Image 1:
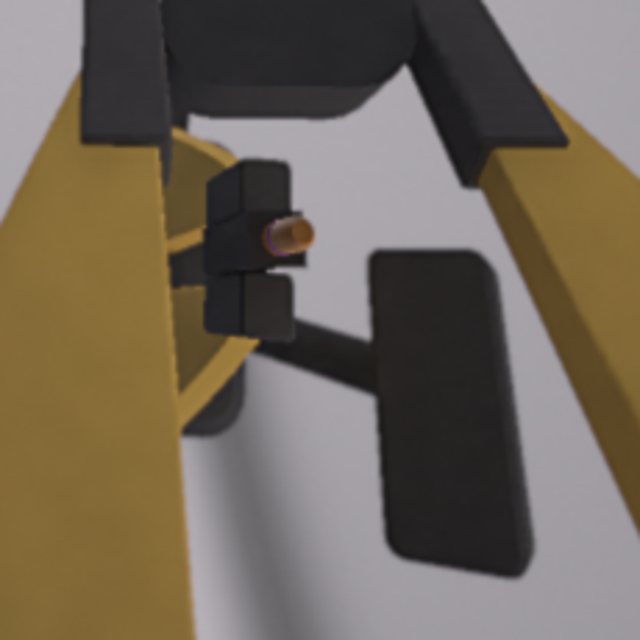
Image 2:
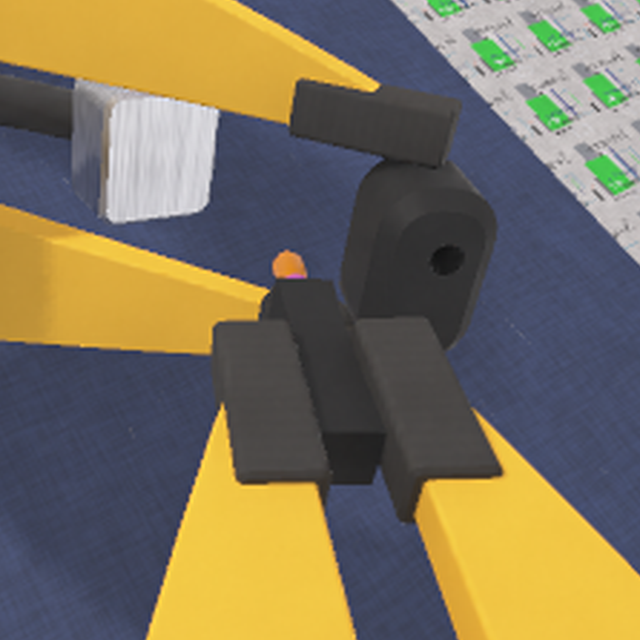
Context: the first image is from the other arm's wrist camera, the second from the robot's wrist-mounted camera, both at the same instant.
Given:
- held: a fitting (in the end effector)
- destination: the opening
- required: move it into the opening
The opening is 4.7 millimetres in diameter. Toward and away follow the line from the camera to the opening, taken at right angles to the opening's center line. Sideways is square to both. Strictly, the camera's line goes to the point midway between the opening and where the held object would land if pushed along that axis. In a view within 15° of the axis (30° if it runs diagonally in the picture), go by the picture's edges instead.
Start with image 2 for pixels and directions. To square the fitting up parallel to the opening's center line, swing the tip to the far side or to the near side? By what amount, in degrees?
far side, 6 degrees

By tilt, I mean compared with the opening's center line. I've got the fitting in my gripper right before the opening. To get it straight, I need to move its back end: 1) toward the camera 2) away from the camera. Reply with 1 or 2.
1

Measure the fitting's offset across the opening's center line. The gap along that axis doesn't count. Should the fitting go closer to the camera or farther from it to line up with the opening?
Farther

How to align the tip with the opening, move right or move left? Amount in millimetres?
right, 19.5 mm

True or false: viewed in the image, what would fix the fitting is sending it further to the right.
True
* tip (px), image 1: (303, 231)
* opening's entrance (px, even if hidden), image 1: (293, 51)
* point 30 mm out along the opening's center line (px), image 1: (252, 113)
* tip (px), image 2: (286, 259)
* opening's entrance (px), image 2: (446, 261)
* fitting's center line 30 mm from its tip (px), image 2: (332, 414)
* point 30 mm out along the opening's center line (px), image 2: (531, 391)
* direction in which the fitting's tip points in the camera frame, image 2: [-0.04, -0.58, 0.81]
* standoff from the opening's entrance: 1.0 mm
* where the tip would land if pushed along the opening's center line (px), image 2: (285, 256)
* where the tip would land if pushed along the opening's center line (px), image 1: (305, 230)
